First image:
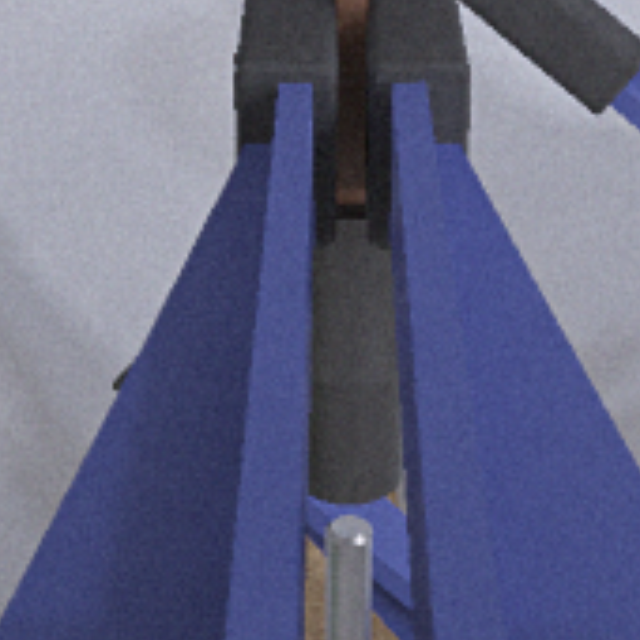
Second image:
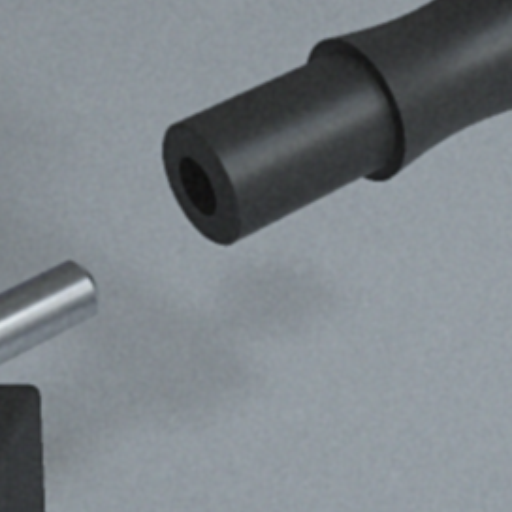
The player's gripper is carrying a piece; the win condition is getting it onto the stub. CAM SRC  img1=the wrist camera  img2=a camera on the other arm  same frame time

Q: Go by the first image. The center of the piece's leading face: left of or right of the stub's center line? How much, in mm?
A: 0 mm
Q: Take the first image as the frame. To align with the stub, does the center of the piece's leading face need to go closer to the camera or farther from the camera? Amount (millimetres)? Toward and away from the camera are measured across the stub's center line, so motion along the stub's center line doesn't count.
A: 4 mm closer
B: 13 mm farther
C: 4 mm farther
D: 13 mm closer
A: C
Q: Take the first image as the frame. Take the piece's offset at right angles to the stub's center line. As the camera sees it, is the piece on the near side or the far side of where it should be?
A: the near side
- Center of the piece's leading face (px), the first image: (348, 473)
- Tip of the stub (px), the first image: (348, 526)
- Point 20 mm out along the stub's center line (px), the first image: (349, 384)
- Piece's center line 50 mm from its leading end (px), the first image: (350, 38)
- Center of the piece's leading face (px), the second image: (197, 186)
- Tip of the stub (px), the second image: (87, 284)
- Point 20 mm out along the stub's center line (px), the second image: (286, 185)
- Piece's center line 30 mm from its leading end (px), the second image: (462, 58)
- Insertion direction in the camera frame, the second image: [-0.78, 0.38, -0.50]
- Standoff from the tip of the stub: 11 mm
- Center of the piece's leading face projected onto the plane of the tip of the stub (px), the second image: (78, 243)
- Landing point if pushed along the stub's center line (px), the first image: (348, 551)
